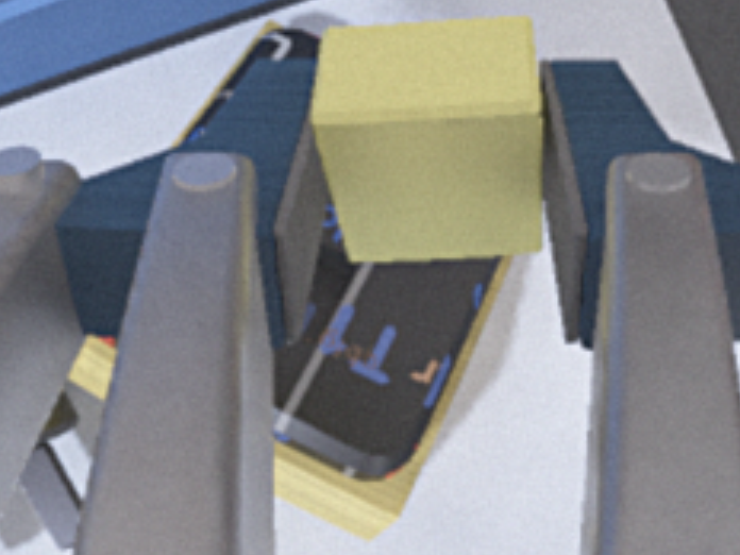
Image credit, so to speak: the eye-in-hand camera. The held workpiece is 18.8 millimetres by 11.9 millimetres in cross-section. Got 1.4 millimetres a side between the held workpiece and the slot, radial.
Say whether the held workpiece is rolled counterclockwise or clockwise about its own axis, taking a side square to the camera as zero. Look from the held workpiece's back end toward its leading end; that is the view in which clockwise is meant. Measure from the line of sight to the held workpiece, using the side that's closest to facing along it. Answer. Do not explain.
clockwise

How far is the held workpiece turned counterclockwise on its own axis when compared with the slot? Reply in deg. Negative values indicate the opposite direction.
21

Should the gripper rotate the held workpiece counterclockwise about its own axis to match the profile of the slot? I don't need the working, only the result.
no

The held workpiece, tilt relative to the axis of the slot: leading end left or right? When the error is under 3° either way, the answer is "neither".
right

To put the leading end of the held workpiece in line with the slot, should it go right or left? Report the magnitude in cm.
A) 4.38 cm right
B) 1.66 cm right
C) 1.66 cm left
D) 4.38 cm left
C

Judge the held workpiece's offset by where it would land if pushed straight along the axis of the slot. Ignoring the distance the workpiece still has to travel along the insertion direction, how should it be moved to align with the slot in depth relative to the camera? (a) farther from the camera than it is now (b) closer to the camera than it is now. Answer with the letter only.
a

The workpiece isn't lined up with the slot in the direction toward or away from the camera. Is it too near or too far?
Too near

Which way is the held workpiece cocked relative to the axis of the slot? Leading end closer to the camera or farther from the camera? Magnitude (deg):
closer, 1°

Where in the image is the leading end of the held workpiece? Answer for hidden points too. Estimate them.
[446, 213]

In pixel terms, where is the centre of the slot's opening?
[266, 267]

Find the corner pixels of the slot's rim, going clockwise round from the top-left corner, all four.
[223, 189], [361, 263], [314, 350], [168, 269]

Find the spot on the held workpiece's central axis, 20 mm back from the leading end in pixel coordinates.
[426, 71]

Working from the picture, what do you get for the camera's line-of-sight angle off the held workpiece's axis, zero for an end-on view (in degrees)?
38°

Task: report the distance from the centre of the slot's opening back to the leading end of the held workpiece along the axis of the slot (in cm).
3.53 cm

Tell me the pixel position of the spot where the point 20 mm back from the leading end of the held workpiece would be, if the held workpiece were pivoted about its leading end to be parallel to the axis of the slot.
[511, 98]

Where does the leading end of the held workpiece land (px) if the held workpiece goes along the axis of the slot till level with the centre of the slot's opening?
[372, 341]
